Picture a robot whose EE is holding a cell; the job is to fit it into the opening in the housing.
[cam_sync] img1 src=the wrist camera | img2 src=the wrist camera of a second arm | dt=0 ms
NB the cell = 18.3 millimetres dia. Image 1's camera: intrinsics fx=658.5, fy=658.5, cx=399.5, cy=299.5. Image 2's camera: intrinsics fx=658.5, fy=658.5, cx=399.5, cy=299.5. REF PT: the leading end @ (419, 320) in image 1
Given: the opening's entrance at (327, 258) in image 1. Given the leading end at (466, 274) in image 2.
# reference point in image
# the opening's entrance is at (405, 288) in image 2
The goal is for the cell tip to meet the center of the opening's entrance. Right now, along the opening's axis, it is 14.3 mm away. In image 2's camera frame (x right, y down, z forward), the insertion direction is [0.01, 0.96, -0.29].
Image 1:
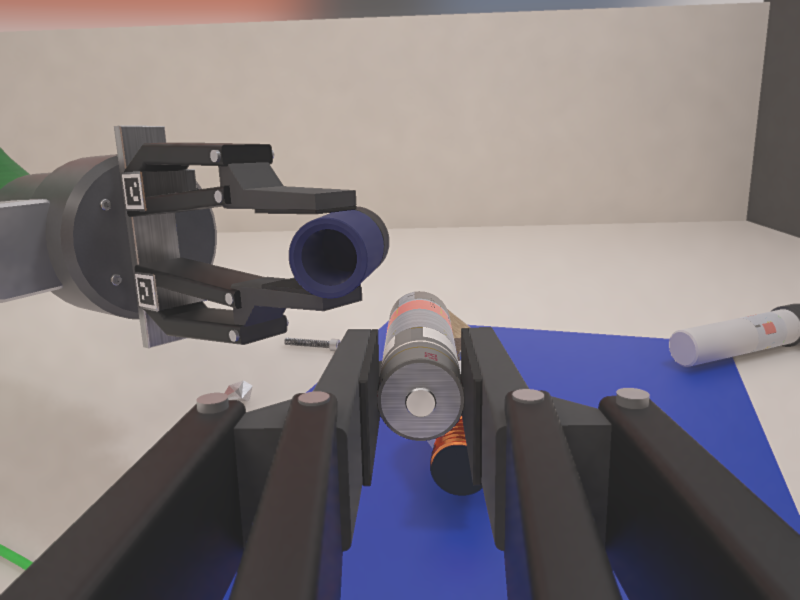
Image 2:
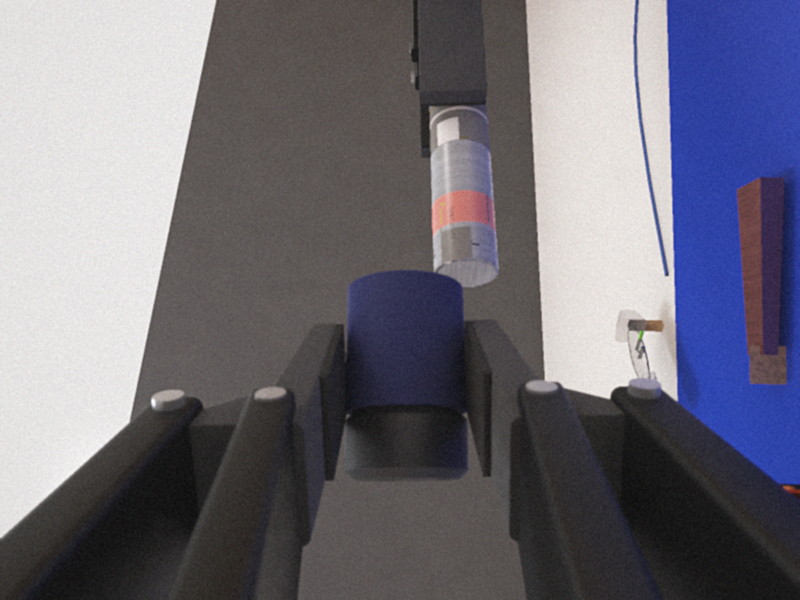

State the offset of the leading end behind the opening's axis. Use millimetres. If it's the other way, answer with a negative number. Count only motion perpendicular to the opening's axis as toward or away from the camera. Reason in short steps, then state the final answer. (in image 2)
Image 2: leading end at (466, 274), opening at (405, 288)
Image 1: leading end at (419, 320), opening at (327, 258)
Let g be the gap along the axis, d the offset away from image 2's camera, and s the offset to the right in image 2
s ≈ 15.7 mm
In image 2 it looks 3.9 mm out along the axis: 0.95 g - 0.31 d + 0.02 s = 3.9
In image 1 it looks -13.3 mm out along the axis: 0.31 g - 0.8 d + 0.51 s = -13.3
Solving: g = 14.3 mm, d = 32.2 mm
=> +32.2
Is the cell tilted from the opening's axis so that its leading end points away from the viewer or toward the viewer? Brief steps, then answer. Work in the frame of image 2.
Leading end at (466, 274)
50 mm back along its center line: (459, 133)
If it were straight, that would be at (460, 120)
The difference has a component of 11.7 px away from the viewer
At about 1.75 px/mm, that's 11.7 / 1.75 = 6.7 mm
Its back end leans asin(6.7 / 50) = 8° that way, so its leading end points toward the viewer
=> toward
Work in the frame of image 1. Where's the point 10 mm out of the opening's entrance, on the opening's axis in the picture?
(318, 264)
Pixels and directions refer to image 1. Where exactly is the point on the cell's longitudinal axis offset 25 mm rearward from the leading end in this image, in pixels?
(419, 344)
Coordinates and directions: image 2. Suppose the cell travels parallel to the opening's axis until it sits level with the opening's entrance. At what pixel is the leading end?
(468, 323)
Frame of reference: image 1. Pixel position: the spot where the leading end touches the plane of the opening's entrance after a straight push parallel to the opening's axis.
(425, 309)
